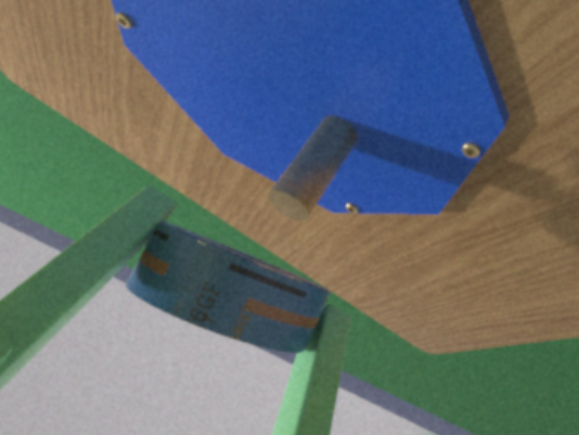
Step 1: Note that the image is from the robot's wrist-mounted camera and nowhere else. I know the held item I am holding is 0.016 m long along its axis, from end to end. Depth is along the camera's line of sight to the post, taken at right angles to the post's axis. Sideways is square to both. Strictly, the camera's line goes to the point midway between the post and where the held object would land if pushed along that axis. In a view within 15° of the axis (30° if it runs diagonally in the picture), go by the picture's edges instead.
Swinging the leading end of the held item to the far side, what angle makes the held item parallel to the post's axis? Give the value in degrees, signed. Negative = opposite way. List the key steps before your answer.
If it were straight, the held item would be seen about 71° from end-on
It's seen about 91° from end-on
Its tail end leans 91 - 71 = 20° to the far side, so its leading end points to the near side
Final answer: +20
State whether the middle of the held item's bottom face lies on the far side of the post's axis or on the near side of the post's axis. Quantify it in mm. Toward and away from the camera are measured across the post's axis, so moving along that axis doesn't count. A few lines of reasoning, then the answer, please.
Leading end at (249, 257), post at (287, 206)
Gap along the axis ≈ 18.8 mm
Pushed straight on, it lands at (287, 203)
Its miss has a component of 1.7 px to the near side
Scale that way ≈ 1.56 px/mm
Offset = 1.7 / 1.56 = 1.1 mm
Final answer: Near side, 1.1 mm
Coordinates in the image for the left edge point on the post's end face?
(268, 193)
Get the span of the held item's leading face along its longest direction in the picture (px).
184 px
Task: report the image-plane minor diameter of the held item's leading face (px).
5 px
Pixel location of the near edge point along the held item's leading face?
(253, 261)
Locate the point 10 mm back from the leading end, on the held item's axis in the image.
(232, 292)
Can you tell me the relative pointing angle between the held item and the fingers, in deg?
54°
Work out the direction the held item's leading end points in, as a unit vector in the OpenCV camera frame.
[0.38, -0.90, 0.20]
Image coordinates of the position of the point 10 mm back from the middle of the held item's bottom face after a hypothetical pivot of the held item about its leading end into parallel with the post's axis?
(227, 289)
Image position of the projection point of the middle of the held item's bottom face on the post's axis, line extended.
(250, 259)
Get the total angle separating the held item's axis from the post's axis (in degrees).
22°
